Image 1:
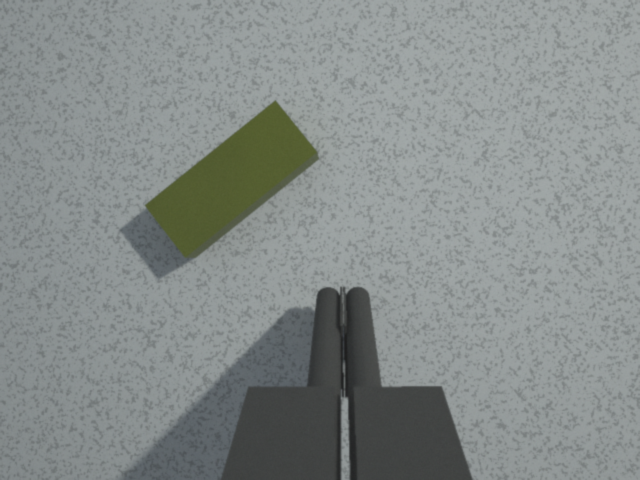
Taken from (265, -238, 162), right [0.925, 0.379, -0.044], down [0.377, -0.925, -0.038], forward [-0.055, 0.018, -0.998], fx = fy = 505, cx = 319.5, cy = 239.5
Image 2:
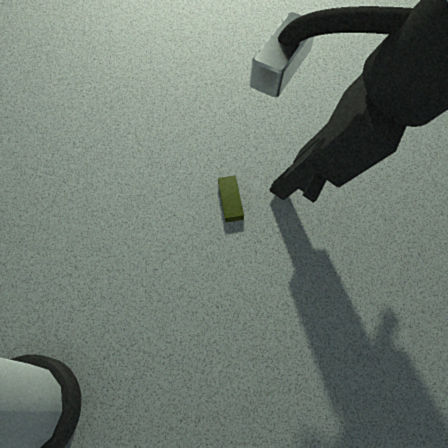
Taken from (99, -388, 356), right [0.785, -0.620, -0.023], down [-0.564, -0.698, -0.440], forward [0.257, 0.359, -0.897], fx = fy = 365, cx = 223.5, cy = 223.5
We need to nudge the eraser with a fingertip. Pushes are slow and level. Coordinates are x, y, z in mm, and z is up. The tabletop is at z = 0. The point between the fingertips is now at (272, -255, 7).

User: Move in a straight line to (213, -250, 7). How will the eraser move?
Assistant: It slides, and turns clockwise by about 35° (seen from above).
